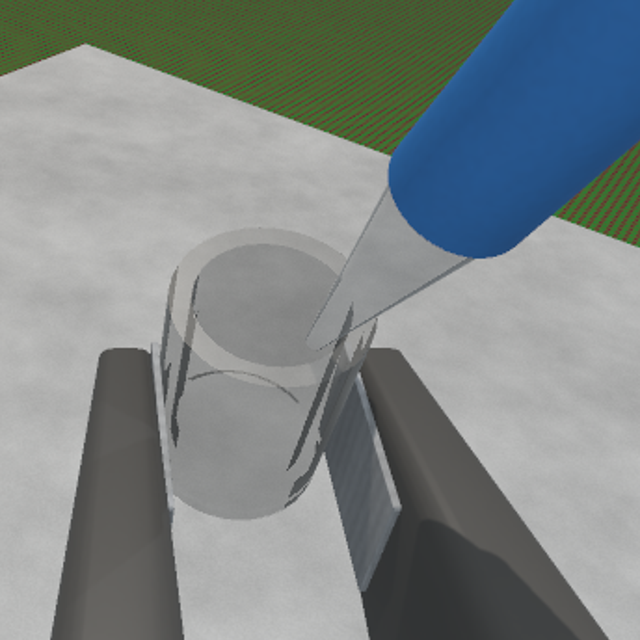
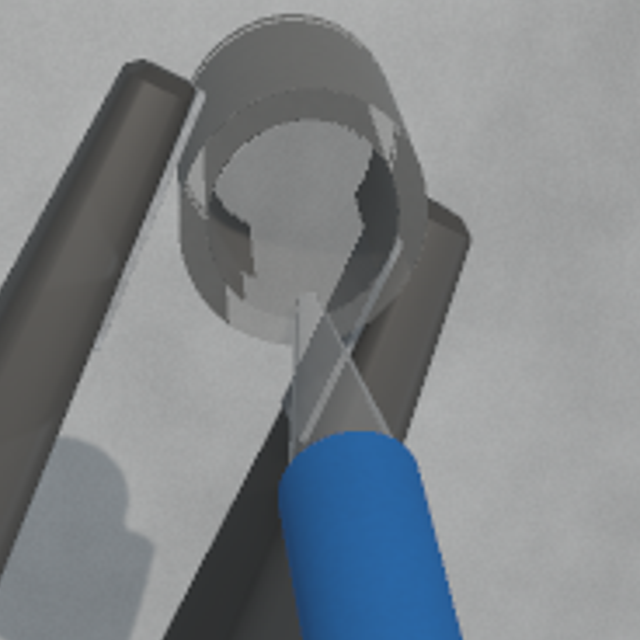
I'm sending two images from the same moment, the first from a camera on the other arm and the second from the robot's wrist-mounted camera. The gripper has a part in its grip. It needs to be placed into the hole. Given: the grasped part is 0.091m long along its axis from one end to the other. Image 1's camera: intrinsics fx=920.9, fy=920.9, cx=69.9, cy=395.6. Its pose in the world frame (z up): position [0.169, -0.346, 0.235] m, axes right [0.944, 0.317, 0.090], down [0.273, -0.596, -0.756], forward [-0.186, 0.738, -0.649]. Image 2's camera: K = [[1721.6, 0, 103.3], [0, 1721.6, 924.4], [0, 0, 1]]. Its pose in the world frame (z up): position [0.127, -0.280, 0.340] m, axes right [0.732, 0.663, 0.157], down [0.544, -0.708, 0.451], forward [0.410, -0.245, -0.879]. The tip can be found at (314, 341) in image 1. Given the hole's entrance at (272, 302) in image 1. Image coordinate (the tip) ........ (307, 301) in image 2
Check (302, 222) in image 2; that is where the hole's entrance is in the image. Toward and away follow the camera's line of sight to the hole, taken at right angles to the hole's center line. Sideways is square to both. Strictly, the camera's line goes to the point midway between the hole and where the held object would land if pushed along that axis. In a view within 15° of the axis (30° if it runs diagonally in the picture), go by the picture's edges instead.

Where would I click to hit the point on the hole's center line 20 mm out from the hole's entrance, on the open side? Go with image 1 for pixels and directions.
(313, 155)
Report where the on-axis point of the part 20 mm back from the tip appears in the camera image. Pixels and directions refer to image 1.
(417, 235)
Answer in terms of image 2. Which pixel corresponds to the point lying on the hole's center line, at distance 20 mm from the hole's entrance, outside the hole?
(317, 300)
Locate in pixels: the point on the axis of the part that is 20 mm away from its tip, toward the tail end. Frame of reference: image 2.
(338, 441)
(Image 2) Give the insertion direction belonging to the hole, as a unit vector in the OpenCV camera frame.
[0.03, -0.63, 0.78]
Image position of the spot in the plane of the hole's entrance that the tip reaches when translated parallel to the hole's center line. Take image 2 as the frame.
(307, 298)
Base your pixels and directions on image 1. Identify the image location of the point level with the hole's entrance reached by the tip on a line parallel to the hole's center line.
(313, 345)
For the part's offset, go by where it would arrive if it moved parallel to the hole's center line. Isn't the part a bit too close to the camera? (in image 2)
No
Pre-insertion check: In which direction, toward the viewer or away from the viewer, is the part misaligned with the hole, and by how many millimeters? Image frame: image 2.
Away from the viewer, 6.7 mm
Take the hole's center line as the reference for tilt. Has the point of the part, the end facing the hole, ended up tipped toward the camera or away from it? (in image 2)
Toward the camera
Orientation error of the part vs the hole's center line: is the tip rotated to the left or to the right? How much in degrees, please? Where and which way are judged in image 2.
Left, 1 deg
